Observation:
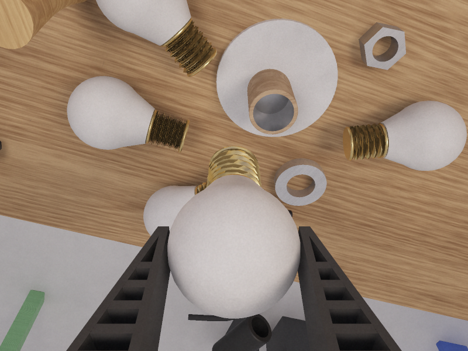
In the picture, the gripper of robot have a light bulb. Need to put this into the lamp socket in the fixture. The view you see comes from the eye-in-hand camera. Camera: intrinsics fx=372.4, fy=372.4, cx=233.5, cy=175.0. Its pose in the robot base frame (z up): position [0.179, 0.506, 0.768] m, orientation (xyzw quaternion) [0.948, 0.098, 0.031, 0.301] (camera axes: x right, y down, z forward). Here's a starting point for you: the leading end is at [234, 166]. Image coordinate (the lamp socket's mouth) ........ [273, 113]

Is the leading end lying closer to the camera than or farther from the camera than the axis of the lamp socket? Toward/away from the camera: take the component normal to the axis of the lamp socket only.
Closer
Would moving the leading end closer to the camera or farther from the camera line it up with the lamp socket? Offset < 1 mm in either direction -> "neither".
Farther
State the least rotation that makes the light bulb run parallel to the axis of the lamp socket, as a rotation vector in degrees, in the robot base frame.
[0, 0, 0]
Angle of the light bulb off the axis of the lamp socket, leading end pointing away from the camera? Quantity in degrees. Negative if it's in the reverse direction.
-0.1
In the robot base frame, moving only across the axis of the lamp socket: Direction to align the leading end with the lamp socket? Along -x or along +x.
+x
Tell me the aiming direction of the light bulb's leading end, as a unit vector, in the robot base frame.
[0.00, 0.00, -1.00]
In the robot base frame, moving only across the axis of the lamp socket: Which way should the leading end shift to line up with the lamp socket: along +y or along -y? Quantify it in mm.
5 mm +y
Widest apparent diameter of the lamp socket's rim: 41 px
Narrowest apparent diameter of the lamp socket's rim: 37 px
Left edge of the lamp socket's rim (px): [253, 115]
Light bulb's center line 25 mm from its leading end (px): [234, 196]
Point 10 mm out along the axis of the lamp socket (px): [274, 120]
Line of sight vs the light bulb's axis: 33.9 degrees
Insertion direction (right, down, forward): [0.00, -0.58, 0.82]
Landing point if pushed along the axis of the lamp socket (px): [234, 112]
